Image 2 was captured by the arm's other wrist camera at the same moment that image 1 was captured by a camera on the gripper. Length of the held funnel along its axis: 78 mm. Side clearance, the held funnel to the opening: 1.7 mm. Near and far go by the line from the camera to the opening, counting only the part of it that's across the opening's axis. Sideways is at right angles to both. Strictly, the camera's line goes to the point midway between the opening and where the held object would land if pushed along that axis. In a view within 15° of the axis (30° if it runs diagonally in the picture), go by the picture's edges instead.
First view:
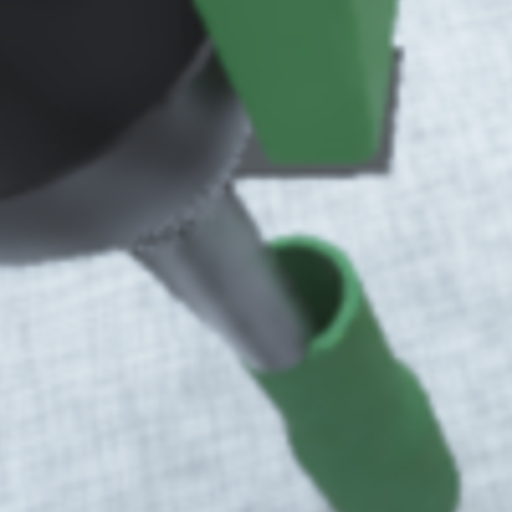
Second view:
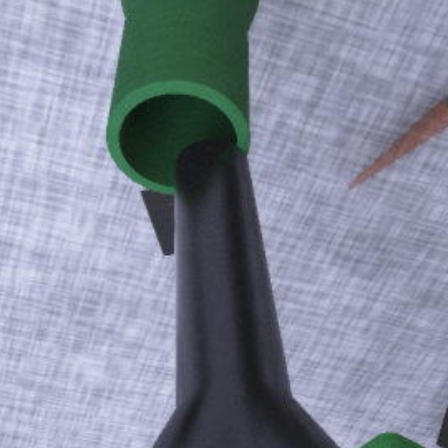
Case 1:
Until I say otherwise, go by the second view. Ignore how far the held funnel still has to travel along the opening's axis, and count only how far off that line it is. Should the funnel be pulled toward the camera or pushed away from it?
pulled

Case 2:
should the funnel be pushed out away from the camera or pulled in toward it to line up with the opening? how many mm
pulled in toward the camera, 3.8 mm

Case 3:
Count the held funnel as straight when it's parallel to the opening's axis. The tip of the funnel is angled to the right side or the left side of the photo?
It is angled to the left side.

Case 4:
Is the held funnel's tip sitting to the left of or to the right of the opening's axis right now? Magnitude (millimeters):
5.2 mm right

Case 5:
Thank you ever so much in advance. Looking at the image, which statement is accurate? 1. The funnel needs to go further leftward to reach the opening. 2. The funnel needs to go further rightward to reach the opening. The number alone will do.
1

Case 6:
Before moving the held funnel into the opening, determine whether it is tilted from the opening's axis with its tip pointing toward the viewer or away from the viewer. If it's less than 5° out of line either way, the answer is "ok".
ok

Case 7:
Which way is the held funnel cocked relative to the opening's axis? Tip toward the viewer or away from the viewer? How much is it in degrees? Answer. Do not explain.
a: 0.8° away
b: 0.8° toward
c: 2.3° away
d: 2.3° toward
d
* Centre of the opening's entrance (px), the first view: [286, 296]
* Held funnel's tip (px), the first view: [274, 334]
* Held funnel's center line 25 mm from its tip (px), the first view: [216, 261]
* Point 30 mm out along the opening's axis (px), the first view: [218, 180]
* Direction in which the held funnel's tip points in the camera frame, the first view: [0.07, 0.40, 0.91]
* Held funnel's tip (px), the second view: [211, 167]
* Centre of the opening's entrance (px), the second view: [178, 142]
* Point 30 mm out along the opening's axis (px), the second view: [167, 288]
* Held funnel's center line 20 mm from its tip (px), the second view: [220, 264]
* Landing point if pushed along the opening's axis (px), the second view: [211, 164]
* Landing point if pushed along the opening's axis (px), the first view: [276, 336]

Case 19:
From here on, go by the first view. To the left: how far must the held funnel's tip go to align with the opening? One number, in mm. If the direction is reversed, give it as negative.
-4.1

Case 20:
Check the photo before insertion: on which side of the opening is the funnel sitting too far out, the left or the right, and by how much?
The left, 4.1 mm
